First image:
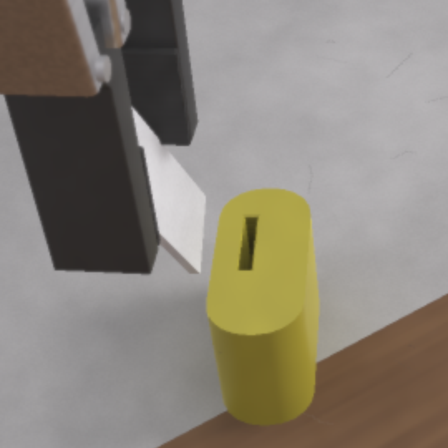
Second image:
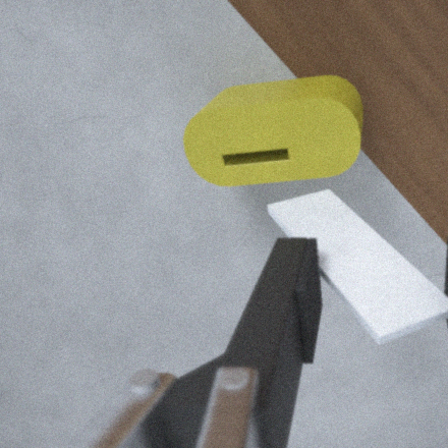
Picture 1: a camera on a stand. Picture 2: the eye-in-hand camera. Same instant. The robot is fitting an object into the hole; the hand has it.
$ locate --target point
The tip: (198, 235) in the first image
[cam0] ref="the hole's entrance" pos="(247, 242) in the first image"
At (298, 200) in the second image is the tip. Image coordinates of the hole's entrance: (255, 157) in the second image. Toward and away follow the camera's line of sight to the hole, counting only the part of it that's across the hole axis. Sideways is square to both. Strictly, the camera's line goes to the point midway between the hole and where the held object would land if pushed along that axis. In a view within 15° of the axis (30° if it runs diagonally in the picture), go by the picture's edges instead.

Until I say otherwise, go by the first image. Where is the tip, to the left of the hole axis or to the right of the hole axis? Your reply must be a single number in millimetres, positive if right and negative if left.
-12.9
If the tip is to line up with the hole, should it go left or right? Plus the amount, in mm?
12.9 mm right
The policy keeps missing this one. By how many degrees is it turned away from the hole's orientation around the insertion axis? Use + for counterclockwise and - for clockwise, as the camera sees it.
-4°
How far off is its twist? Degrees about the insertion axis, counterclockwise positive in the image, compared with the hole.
-4
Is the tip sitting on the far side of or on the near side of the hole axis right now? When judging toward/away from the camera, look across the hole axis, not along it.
Near side
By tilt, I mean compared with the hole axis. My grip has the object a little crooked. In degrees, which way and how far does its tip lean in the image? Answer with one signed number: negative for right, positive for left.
-13°
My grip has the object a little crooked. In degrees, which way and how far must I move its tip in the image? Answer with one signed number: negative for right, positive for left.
13°
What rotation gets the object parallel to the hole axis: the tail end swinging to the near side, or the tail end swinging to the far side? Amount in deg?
28 degrees to the far side
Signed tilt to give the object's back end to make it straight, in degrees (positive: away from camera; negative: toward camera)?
+28°
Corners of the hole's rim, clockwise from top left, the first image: (244, 216), (257, 215), (251, 269), (237, 269)
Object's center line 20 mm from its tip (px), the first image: (174, 208)
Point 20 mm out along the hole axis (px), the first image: (239, 186)
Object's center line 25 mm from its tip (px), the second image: (333, 236)
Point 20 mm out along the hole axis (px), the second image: (243, 179)
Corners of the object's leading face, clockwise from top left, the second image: (266, 204), (328, 188), (329, 196), (268, 212)
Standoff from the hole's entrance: 16.2 mm
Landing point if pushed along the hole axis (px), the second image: (304, 181)
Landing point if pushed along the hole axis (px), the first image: (206, 280)
